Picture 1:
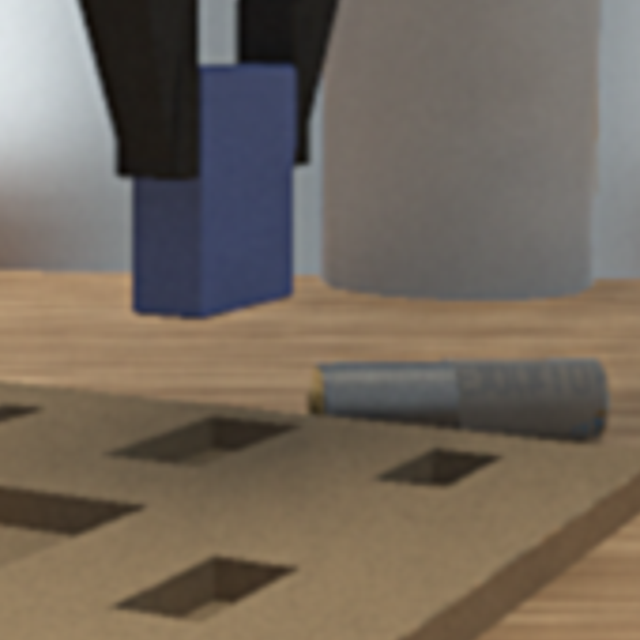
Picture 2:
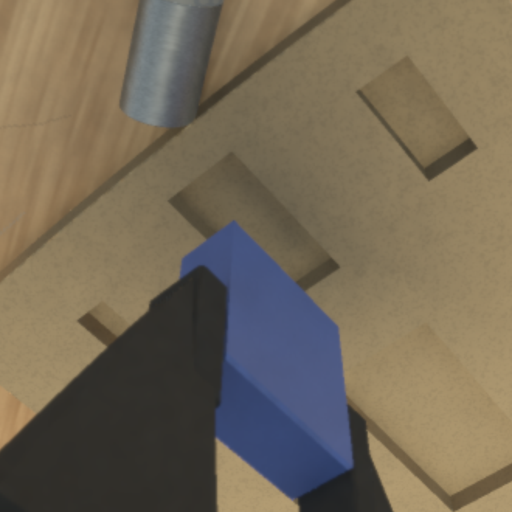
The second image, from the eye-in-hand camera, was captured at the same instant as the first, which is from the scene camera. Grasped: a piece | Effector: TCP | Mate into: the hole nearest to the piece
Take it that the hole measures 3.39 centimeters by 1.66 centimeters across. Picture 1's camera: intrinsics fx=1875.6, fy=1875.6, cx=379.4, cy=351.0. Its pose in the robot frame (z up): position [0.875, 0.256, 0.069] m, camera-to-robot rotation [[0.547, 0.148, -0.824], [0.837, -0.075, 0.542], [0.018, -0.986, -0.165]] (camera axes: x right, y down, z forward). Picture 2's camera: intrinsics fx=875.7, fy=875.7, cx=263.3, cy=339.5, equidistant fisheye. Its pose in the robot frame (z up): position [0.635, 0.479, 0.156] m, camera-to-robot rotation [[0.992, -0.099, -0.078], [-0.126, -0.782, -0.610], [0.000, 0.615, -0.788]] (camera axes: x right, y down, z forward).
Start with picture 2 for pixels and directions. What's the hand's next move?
It's lined up and straight, so guide it straight in.
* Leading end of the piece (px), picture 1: (215, 306)
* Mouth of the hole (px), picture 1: (205, 439)
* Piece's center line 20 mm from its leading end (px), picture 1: (215, 175)
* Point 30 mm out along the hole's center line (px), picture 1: (206, 247)
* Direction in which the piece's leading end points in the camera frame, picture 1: [-0.02, 0.99, 0.16]
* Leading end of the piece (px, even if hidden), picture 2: (262, 291)
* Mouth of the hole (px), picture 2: (256, 234)
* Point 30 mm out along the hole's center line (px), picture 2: (254, 325)
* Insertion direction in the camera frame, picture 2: [0.00, -0.62, 0.79]
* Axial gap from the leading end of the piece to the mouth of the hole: 21 mm
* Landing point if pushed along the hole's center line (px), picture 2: (262, 230)
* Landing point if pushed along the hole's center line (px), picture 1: (214, 441)
